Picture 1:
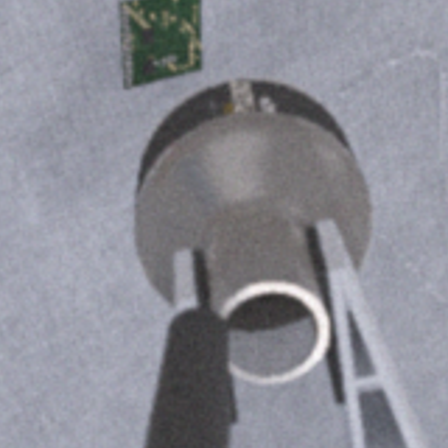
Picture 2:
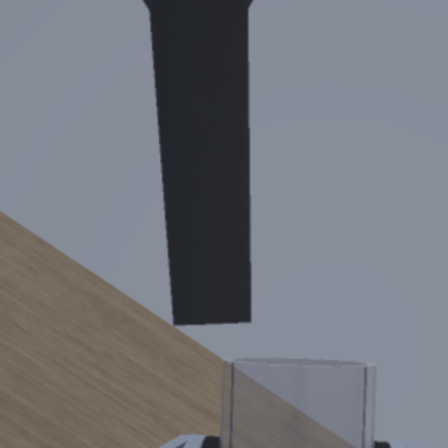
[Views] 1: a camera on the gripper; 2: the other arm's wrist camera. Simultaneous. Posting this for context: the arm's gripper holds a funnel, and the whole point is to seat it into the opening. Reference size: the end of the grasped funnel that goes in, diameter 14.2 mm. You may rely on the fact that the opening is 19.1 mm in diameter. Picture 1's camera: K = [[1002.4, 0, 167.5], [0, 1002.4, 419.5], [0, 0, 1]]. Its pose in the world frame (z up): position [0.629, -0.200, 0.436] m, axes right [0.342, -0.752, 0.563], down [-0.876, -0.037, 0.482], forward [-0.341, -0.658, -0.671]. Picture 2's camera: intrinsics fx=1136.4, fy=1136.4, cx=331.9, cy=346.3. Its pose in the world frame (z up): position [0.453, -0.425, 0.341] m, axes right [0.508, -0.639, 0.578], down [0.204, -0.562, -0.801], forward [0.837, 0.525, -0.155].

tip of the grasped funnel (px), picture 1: [198, 333]
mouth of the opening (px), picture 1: [270, 335]
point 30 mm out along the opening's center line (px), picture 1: [285, 425]
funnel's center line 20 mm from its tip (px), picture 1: [192, 393]
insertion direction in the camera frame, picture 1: [0.00, -0.57, 0.82]
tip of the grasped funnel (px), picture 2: [212, 324]
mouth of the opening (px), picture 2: [299, 361]
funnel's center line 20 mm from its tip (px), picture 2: [206, 186]
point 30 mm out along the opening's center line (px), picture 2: [306, 147]
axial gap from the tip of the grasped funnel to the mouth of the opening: 0.47 cm
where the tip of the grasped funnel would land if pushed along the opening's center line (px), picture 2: [211, 356]
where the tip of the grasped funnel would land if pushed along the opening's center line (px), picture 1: [197, 320]
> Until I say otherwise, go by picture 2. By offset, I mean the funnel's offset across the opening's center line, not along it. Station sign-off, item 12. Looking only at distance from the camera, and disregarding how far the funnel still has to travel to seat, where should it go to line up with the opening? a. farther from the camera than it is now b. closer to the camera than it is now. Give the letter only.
b
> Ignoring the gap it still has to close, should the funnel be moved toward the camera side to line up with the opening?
Yes
